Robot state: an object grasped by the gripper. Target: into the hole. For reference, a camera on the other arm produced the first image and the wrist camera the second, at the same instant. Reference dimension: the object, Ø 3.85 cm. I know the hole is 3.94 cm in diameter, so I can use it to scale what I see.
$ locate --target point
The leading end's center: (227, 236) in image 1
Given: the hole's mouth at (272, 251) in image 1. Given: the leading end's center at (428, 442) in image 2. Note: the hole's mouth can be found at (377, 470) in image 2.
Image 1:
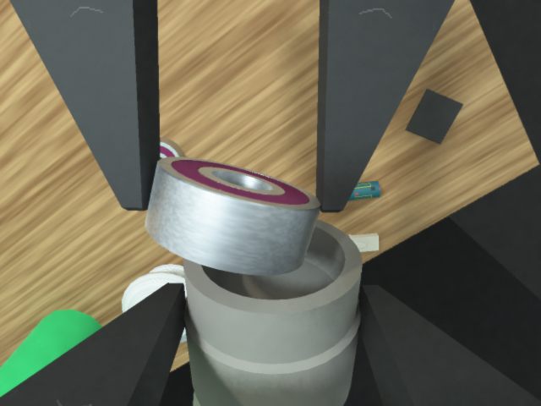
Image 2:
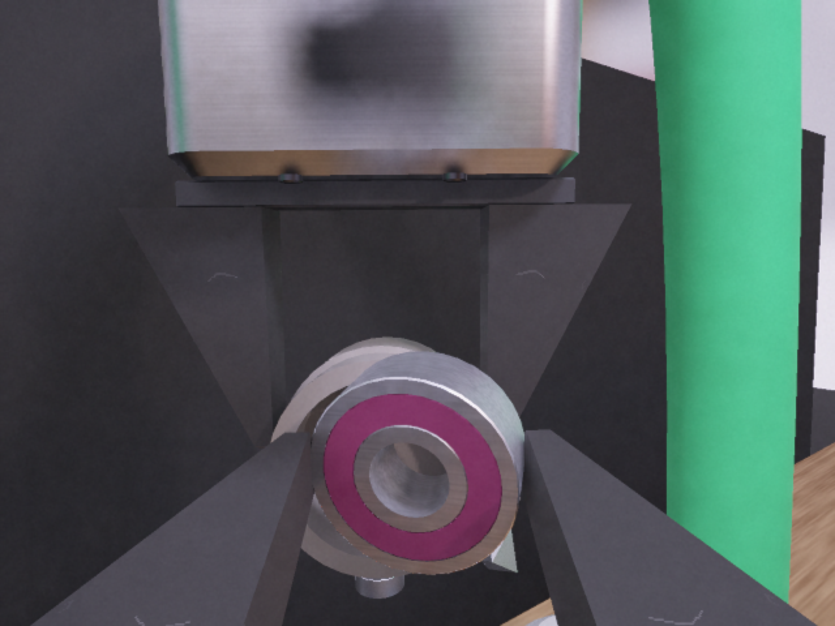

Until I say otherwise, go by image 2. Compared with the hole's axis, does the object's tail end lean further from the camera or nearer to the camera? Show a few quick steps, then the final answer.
Leading end at (428, 442)
10 mm back along its center line: (414, 468)
If it were straight, that would be at (429, 458)
The difference has a component of 12.5 px further from the camera
At about 5.43 px/mm, that's 12.5 / 5.43 = 2.3 mm
Its tail end leans asin(2.3 / 10) = 13° that way, so its leading end points nearer to the camera
=> Further
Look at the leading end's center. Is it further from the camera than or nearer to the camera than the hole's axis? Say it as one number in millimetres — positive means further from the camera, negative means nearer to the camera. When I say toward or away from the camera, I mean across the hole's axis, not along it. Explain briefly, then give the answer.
Image 2: leading end at (428, 442), hole at (377, 470)
Image 1: leading end at (227, 236), hole at (272, 251)
Let g be the gap along the axis, d the offset away from image 2's camera, and s the offset to the right in image 2
s ≈ 10.0 mm
In image 2 it looks -7.2 mm out along the axis: 0.32 g + 0.94 d - 0.12 s = -7.2
In image 1 it looks 3.6 mm out along the axis: 0.84 g + 0.55 d + 0.05 s = 3.6
Solving: g = 10.1 mm, d = -9.8 mm
=> -9.8
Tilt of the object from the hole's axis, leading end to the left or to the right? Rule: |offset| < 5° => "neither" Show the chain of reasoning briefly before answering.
Leading end at (428, 442)
10 mm back along its center line: (414, 468)
If it were straight, that would be at (429, 458)
The difference has a component of 13.2 px to the left
At about 5.5 px/mm, that's 13.2 / 5.5 = 2.4 mm
Its tail end leans asin(2.4 / 10) = 14° that way, so its leading end points to the right
=> Right
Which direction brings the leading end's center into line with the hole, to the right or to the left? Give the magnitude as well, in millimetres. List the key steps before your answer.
Leading end at (428, 442), hole at (377, 470)
Gap along the axis ≈ 10.1 mm
Pushed straight in, it lands at (427, 430)
Its miss has a component of 45.7 px to the right
Scale that way ≈ 4.58 px/mm
Offset = 45.7 / 4.58 = 10.0 mm
=> Left, 10.0 mm
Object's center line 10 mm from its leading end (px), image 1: (237, 197)
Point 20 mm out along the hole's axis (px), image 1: (273, 184)
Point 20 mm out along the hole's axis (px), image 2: (369, 506)
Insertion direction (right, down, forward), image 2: [0.00, -0.04, 1.00]
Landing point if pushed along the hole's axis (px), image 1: (229, 270)
